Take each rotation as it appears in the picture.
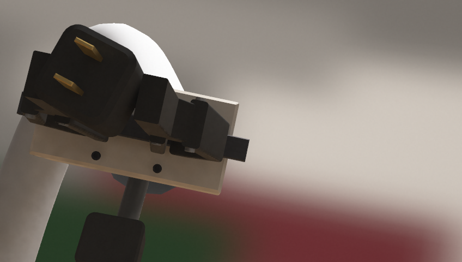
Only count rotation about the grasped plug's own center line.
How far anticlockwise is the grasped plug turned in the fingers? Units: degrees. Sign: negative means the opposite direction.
-15.9
